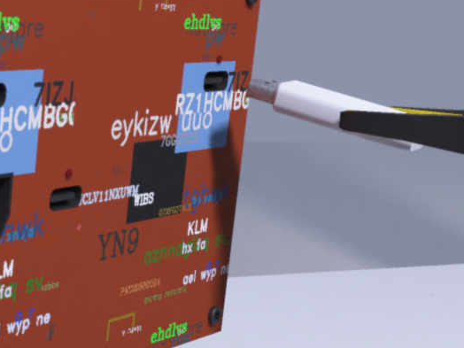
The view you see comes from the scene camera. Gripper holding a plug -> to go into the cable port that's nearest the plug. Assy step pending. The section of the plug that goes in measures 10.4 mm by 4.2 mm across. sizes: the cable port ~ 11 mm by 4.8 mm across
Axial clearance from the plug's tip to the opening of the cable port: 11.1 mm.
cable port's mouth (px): (216, 81)
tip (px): (255, 86)
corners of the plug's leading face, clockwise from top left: (248, 79), (265, 76), (261, 93), (244, 97)
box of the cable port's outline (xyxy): [203, 70, 228, 92]
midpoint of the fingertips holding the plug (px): (363, 117)
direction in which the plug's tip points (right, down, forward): [-0.84, -0.32, 0.44]
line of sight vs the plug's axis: 70°
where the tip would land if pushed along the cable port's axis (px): (214, 80)

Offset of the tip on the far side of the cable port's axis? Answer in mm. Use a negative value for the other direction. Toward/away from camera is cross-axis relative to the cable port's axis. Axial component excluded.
-0.8

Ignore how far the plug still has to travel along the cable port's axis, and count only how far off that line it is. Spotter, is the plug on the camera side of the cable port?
Yes

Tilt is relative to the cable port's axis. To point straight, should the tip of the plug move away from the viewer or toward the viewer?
away

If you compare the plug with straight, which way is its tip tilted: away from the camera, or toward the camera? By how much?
Toward the camera, 9 degrees
